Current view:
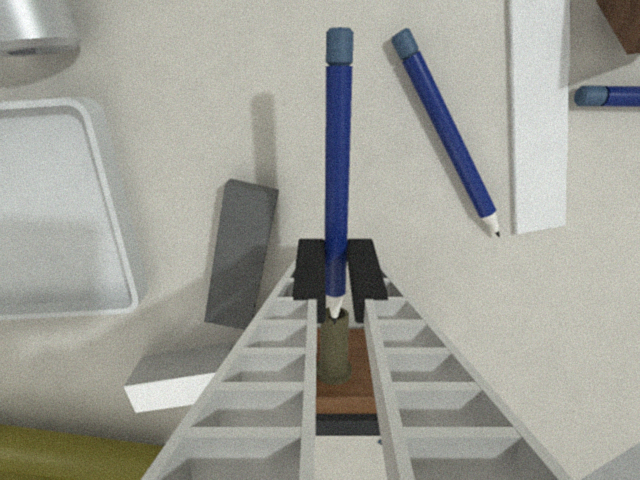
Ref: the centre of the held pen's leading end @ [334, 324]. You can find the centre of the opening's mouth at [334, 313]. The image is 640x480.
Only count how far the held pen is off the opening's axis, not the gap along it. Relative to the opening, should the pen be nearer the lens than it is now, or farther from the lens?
Farther

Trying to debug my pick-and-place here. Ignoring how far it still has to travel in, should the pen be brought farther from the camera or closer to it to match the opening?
Farther
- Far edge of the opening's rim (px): [334, 307]
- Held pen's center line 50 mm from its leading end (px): [336, 188]
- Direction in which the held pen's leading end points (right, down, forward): [0.00, 0.93, 0.38]
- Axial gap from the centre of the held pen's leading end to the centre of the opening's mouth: 1 mm
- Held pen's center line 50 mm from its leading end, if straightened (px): [336, 188]
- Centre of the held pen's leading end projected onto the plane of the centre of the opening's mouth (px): [334, 326]
